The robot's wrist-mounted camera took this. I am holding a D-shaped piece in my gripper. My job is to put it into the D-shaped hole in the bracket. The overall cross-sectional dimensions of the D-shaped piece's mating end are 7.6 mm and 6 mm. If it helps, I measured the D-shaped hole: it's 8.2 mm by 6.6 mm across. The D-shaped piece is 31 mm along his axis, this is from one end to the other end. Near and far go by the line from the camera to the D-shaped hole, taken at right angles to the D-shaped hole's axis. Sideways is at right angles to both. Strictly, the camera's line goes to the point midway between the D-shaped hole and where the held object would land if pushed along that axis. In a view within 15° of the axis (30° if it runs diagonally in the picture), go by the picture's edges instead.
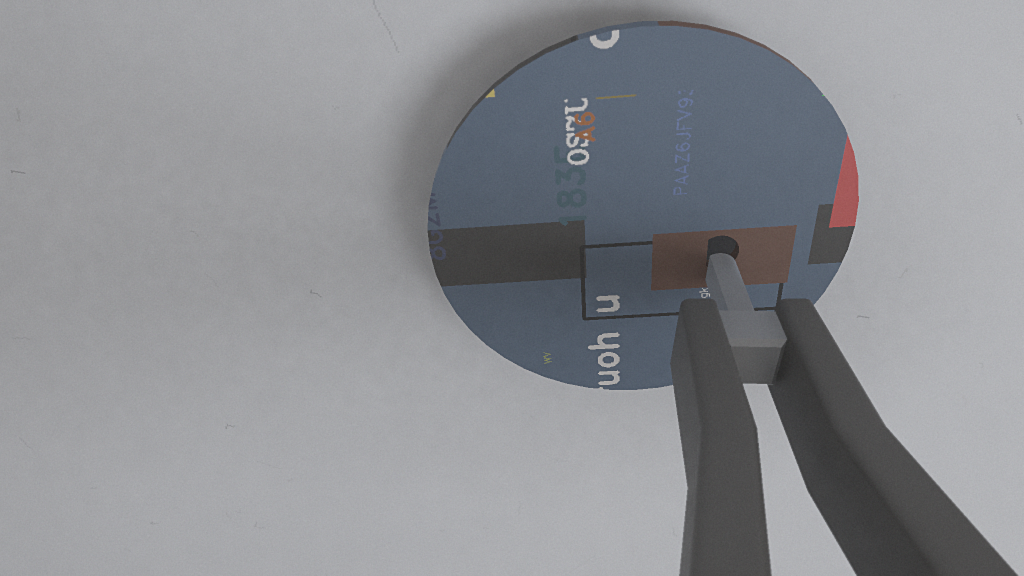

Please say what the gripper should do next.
Turn the D-shaped piece 5° counterclockwise, as seen from its tail end. Shift the D-shaped piece 1.3 mm right and 3.5 mm to the near side. Then push it straight in.
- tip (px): (717, 267)
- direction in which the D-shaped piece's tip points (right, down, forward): [0.03, -0.58, 0.81]
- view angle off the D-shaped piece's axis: 36°
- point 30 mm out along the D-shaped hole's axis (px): (754, 348)

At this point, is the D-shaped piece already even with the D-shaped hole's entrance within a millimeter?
yes
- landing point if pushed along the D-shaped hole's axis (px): (717, 266)
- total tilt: 1°
